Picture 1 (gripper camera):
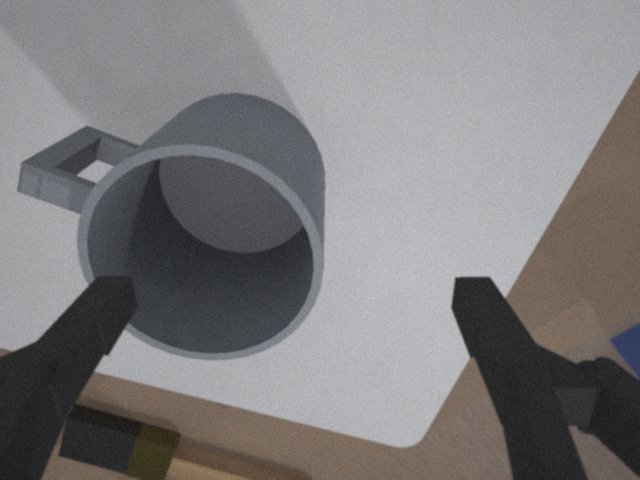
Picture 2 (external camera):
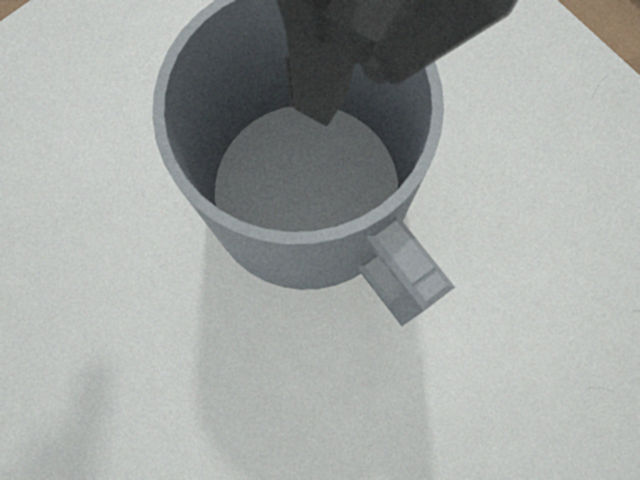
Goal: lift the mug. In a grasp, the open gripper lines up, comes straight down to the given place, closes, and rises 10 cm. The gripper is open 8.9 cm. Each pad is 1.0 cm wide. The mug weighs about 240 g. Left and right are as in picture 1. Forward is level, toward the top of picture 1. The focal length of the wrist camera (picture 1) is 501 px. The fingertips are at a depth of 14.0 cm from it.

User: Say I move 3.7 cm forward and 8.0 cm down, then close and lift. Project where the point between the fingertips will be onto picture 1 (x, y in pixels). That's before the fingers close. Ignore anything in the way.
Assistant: (303, 101)

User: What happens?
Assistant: A finger hits the mug on the way in.

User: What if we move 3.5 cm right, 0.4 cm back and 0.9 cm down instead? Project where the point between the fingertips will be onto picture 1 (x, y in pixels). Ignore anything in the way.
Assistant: (411, 289)

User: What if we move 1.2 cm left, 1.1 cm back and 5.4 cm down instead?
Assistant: (272, 240)

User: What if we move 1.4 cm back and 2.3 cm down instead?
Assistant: (298, 290)

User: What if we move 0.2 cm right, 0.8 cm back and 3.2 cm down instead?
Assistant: (303, 262)
